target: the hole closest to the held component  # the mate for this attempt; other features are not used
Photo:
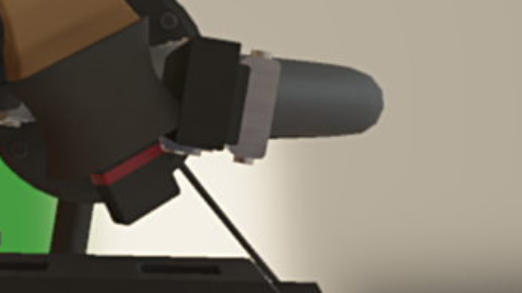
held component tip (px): [148, 209]
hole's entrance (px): [179, 268]
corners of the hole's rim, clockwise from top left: [138, 262], [217, 264], [222, 274], [140, 272]
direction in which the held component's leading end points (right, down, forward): [0.42, 0.90, 0.14]
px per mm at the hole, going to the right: 6.0
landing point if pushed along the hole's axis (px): [147, 267]
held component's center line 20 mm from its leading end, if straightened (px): [150, 89]
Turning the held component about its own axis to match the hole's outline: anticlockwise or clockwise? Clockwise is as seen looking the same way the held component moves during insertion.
clockwise
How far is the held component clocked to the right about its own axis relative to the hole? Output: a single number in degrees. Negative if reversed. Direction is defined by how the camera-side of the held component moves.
26
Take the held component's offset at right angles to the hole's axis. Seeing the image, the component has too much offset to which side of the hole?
The left
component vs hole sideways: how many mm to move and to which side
5.4 mm, right
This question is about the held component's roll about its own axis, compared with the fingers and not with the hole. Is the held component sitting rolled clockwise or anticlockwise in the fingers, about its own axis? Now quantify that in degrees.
29 degrees anticlockwise
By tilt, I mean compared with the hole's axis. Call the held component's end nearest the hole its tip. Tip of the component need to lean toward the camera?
Yes
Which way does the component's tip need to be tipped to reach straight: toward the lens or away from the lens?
Toward the lens, by 9°.
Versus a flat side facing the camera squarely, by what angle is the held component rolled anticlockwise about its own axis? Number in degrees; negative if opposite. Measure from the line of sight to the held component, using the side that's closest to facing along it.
23
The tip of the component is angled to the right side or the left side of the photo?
It is angled to the right side.
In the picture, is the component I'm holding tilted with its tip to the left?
No
